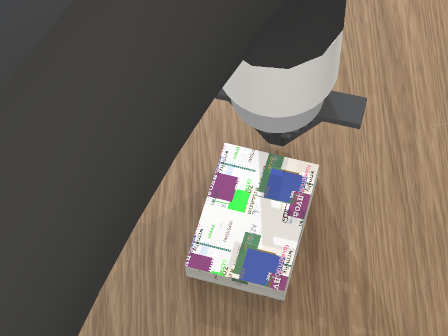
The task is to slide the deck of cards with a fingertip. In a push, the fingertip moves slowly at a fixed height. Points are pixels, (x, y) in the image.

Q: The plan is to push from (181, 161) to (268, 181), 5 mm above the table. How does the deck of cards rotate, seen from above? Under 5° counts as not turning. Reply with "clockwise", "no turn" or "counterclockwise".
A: clockwise
